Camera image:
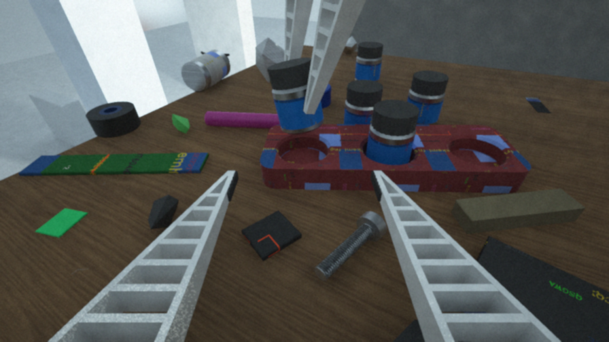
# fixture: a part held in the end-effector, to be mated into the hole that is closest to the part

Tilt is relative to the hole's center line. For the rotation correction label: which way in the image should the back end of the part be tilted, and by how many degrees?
Right, 10°

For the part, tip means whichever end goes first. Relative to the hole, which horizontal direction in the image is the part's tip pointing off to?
Right

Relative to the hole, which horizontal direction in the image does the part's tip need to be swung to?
Left

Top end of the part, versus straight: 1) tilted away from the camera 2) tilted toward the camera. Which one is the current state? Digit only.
1

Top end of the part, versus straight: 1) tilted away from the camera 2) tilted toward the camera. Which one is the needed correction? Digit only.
2

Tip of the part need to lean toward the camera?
No

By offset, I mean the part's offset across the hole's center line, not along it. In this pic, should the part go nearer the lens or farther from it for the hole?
Nearer
